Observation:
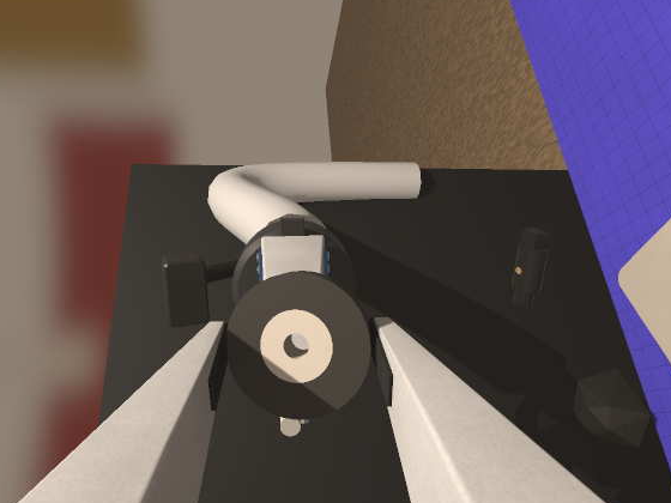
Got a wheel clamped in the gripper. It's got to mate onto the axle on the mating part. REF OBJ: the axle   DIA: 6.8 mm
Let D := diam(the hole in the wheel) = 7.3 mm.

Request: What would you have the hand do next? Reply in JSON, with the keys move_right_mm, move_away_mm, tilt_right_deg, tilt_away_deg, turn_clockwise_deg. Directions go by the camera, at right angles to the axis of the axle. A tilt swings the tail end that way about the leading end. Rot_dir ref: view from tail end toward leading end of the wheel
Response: {"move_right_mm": -4.2, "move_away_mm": 32.5, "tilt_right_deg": 10, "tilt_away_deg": 8, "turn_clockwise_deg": 0}
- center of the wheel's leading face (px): x=303, y=337
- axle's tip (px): x=290, y=426
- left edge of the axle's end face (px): x=280, y=426
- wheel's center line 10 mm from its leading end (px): x=297, y=344
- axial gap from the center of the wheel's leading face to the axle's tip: 0.52 cm
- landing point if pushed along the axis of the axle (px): x=302, y=332
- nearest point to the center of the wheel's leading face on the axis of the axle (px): x=290, y=435
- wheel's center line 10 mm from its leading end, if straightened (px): x=303, y=349
